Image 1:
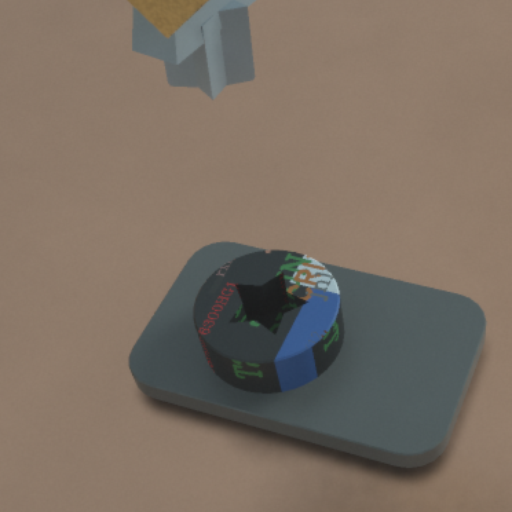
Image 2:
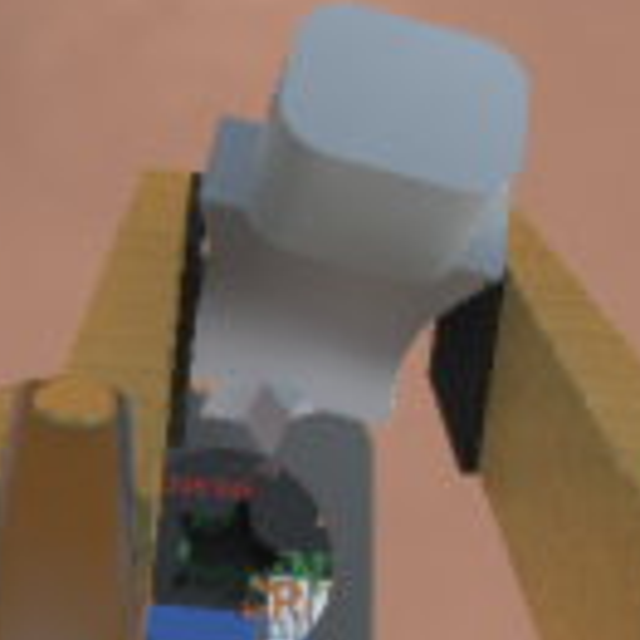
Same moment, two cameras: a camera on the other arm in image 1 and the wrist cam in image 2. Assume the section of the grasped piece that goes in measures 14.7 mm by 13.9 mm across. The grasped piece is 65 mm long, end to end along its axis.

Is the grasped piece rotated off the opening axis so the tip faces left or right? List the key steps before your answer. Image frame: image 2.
Tip at [260, 393]
50 mm back along its center line: [362, 186]
If it were straight, that would be at [312, 160]
The difference has a component of 54.1 px right
At about 11.74 px/mm, that's 54.1 / 11.74 = 4.6 mm
Its rear end leans asin(4.6 / 50) = 5° that way, so its tip points left
Final answer: Left
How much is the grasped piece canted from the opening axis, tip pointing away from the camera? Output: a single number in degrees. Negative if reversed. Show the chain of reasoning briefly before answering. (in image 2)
If it were straight, the grasped piece would be seen about 23° from end-on
It's seen about 22° from end-on
Its rear end leans 23 - 22 = 1° toward the camera, so its tip points away from the camera
Final answer: 1
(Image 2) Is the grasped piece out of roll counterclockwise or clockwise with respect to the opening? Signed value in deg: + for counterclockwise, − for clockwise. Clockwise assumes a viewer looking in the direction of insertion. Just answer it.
-8
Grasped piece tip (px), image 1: [211, 75]
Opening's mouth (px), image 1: [266, 302]
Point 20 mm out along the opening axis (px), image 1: [251, 240]
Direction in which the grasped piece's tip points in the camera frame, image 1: [-0.01, 0.66, 0.75]
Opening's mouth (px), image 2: [224, 553]
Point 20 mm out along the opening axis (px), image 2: [234, 509]
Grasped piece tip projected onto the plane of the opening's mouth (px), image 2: [224, 554]
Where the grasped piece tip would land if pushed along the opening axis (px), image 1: [266, 302]
